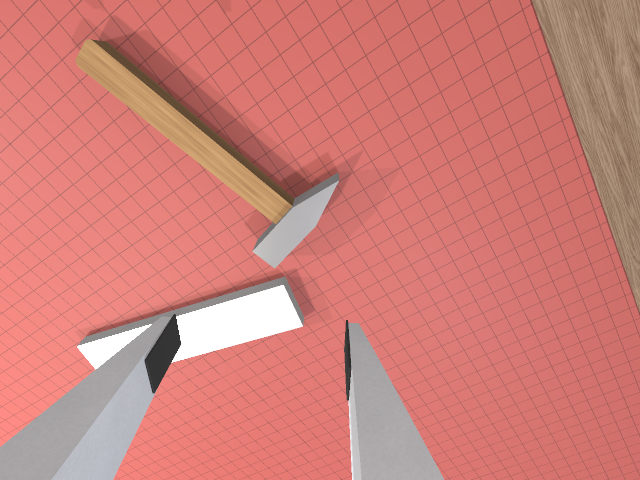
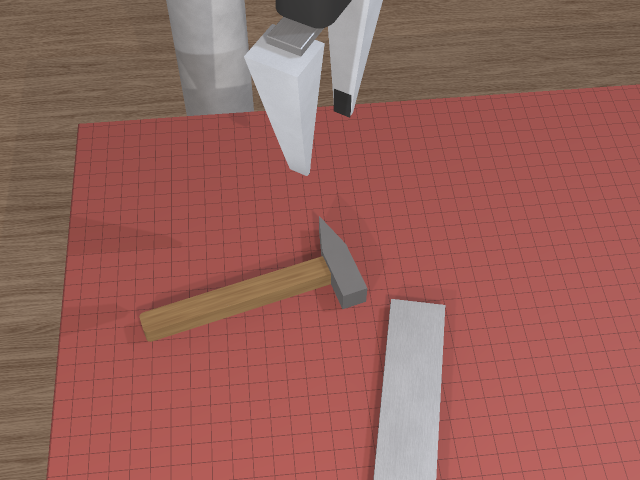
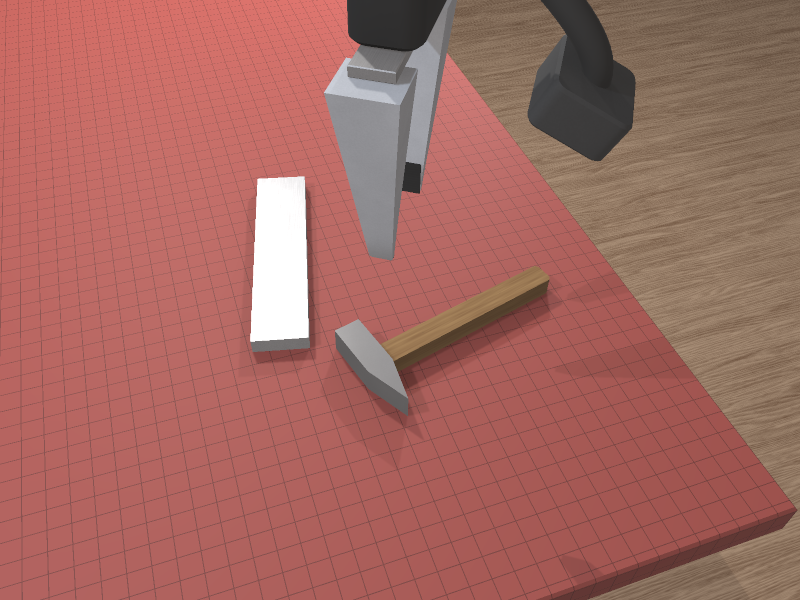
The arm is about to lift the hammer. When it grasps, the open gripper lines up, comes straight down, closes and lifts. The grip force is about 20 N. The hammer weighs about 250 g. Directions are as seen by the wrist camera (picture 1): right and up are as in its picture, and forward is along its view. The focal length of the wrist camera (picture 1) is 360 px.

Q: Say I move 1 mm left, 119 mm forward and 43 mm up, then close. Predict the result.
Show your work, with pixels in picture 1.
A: Open fingertips: (245, 223) and (331, 225)
Their height above the table: 27 mm
Way in: clear.
Between the pads: nothing. They close 6 mm short of it.
Answer: The fingers miss it, and close on air.

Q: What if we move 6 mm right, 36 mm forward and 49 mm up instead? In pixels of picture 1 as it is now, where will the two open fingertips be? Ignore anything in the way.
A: (222, 203) and (351, 206)

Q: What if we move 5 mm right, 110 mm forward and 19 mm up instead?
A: (252, 259) and (341, 261)

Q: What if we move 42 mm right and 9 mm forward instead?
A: (297, 323) and (453, 328)

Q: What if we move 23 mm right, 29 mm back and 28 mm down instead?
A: (221, 456) and (435, 464)

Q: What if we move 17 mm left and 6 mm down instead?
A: (129, 347) and (295, 352)

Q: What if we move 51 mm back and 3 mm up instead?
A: (83, 373) and (362, 383)

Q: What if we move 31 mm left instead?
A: (92, 329) and (258, 334)
